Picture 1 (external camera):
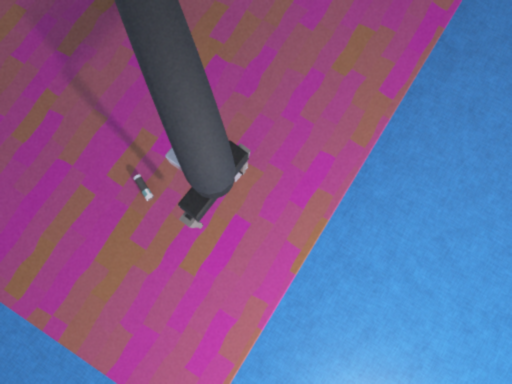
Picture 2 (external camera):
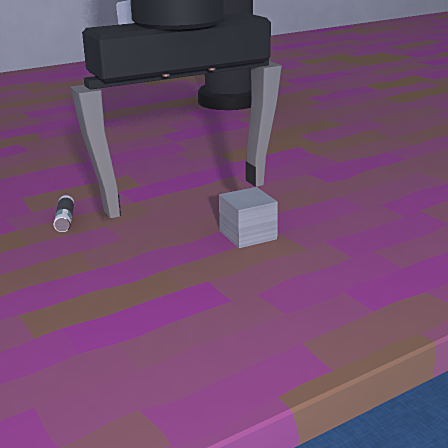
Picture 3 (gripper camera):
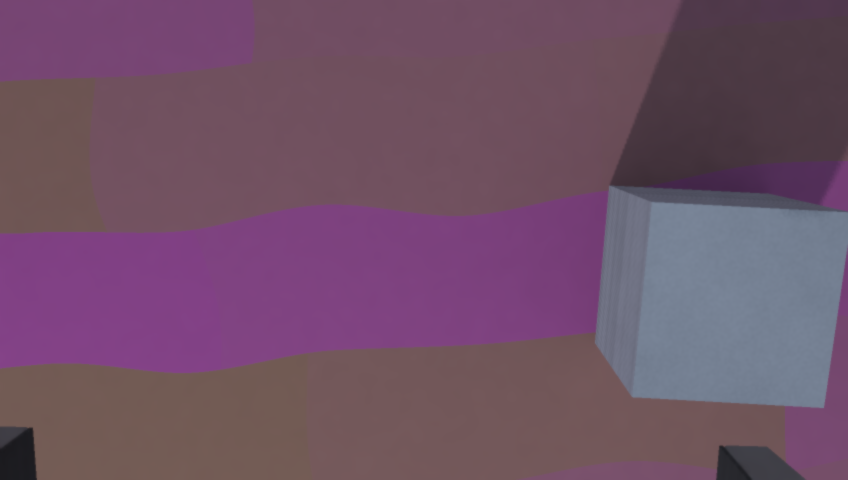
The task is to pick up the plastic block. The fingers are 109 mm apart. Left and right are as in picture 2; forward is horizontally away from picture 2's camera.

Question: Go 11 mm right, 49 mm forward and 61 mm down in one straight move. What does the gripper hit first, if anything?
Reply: The plastic block
